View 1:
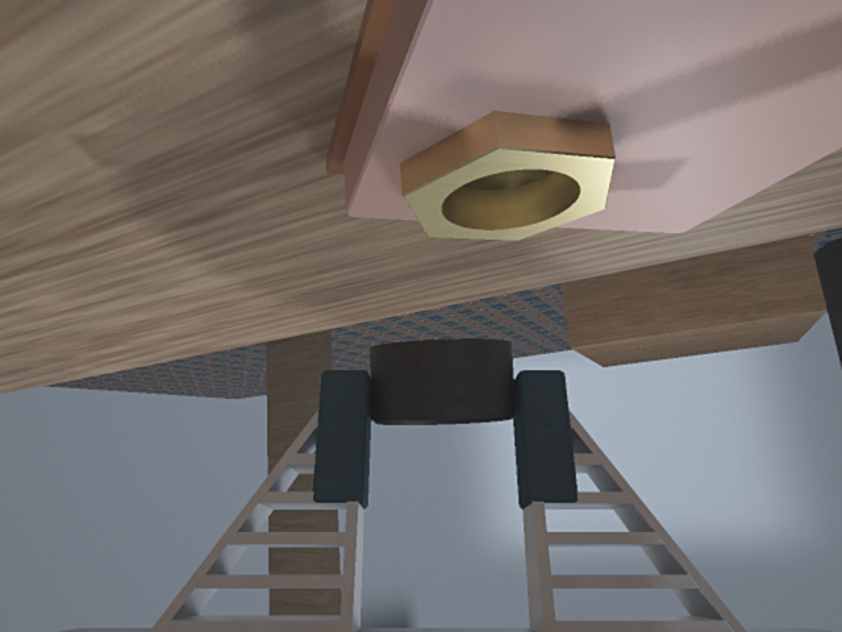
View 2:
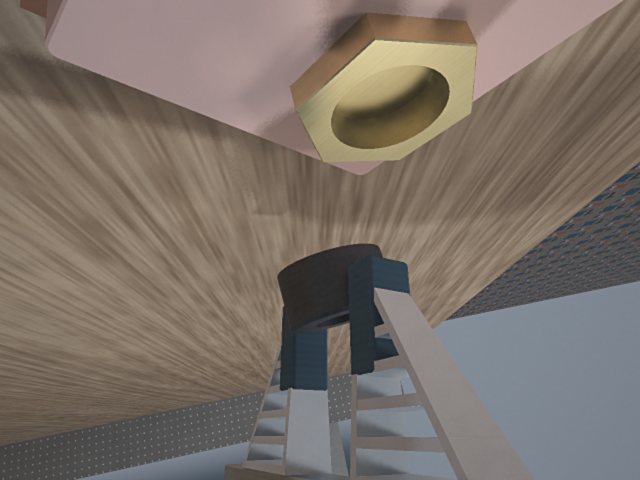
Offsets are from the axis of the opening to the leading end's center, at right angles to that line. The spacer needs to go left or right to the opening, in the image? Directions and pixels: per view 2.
Right
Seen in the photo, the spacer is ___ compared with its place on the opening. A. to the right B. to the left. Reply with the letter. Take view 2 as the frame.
B
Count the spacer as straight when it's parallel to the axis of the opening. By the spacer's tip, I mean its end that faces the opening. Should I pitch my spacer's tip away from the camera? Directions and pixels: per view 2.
Yes.
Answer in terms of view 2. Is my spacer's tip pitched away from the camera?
No.
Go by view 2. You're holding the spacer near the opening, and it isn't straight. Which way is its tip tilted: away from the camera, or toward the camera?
toward
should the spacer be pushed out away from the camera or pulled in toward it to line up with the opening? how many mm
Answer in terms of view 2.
pulled in toward the camera, 5 mm
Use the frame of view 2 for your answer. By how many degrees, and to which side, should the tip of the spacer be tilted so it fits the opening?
3° to the right
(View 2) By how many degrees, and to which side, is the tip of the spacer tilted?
3° to the left
